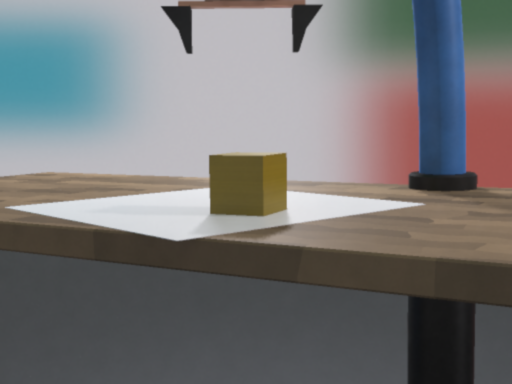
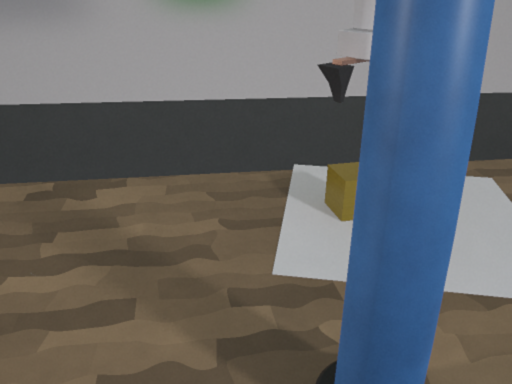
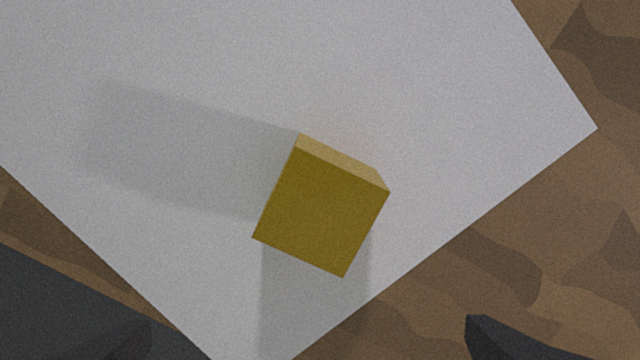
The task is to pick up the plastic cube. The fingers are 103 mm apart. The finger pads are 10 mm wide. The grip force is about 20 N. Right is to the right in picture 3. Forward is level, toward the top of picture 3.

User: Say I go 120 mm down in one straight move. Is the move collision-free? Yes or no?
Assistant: Yes
